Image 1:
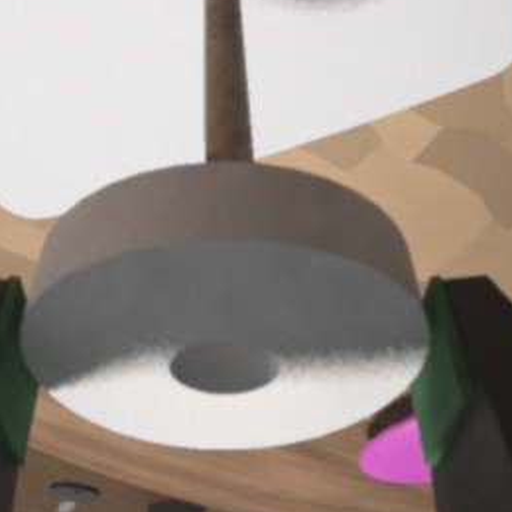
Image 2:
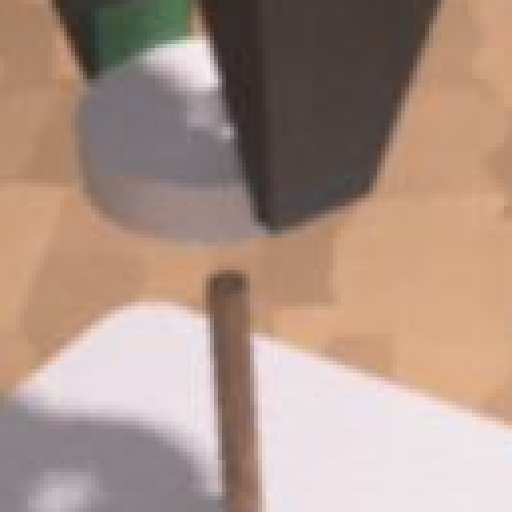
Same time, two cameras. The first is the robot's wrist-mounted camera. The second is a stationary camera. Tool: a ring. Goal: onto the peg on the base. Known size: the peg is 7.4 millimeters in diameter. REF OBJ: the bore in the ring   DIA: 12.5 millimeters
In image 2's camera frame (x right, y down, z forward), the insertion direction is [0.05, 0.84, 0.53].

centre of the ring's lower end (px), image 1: [225, 294]
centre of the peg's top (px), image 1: [229, 165]
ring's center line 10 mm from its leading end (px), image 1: [224, 361]
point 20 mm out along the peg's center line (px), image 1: [234, 273]
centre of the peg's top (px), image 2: [227, 281]
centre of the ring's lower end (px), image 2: [223, 165]
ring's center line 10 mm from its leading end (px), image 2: [218, 113]
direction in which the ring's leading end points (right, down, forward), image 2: [0.07, 0.82, 0.57]
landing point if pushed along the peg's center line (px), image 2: [231, 284]
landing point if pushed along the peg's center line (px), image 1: [221, 165]
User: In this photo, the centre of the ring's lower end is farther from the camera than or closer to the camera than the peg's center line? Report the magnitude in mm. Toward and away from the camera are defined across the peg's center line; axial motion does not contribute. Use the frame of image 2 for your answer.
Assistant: closer, 1.1 mm
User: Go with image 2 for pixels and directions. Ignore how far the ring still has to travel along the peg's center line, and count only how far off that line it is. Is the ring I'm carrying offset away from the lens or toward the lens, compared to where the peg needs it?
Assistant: It's offset toward the lens.
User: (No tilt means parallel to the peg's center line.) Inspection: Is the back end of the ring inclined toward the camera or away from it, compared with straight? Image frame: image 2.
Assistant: The back end is inclined 2.2° toward the camera.
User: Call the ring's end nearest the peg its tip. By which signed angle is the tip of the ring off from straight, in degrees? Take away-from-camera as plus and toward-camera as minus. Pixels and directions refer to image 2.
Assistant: +2.2°
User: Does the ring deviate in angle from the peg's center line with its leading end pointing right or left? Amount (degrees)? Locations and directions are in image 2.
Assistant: right, 1.0 degrees
